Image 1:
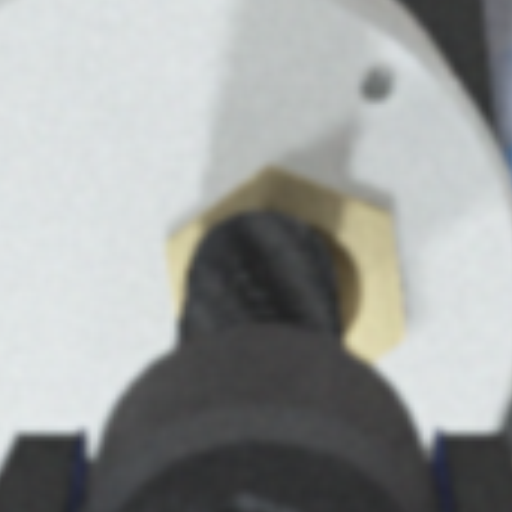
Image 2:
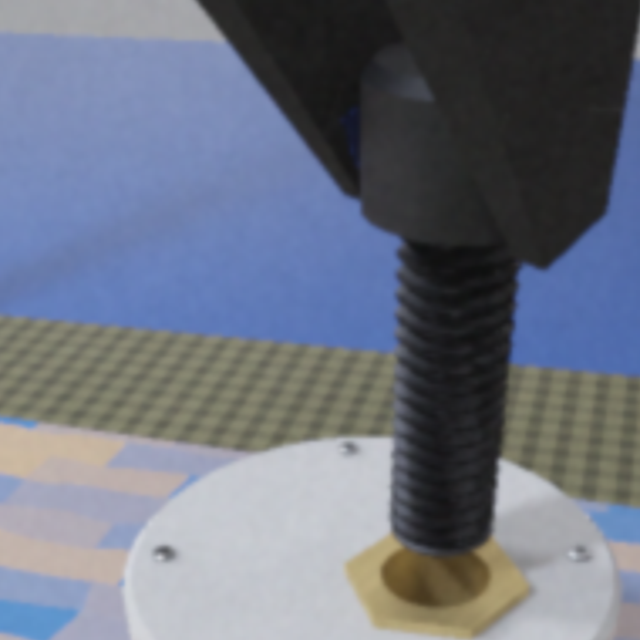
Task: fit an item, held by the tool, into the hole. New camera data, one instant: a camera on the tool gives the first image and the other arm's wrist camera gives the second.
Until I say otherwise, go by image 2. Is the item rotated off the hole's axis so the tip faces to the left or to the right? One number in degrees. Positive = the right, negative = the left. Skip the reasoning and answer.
0
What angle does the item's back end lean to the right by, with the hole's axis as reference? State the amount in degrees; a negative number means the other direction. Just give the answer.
0
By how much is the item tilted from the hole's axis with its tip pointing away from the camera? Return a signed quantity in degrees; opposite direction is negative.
0
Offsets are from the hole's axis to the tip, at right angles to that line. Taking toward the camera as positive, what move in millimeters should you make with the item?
5.5 mm
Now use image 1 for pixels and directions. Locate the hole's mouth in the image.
(285, 293)
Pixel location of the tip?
(259, 278)
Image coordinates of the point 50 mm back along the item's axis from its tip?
(260, 447)
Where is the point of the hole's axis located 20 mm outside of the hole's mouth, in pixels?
(288, 349)
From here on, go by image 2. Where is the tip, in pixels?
(440, 529)
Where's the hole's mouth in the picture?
(435, 573)
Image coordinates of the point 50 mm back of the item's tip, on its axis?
(459, 258)
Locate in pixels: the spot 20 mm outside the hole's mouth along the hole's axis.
(441, 481)
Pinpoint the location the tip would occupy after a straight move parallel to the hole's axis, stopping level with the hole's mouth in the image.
(439, 556)
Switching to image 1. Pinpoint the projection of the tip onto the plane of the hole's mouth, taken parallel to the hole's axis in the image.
(259, 263)
